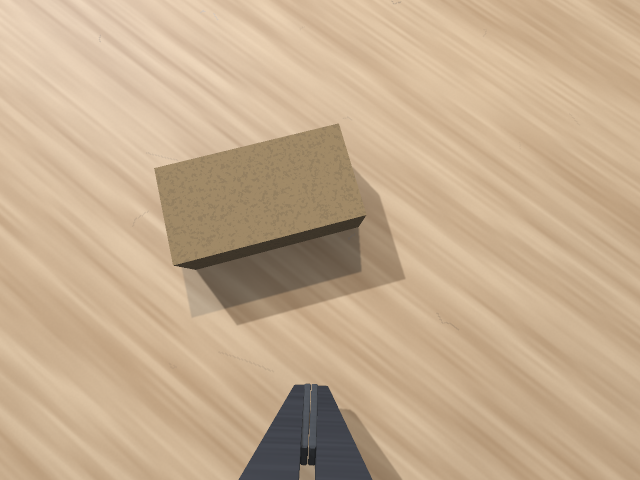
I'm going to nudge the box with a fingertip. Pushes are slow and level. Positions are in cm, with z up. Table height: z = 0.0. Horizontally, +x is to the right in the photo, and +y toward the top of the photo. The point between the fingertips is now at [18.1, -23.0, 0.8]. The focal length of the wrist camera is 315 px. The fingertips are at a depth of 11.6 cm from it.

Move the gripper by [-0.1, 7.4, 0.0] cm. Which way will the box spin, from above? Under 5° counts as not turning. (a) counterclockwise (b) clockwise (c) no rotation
a
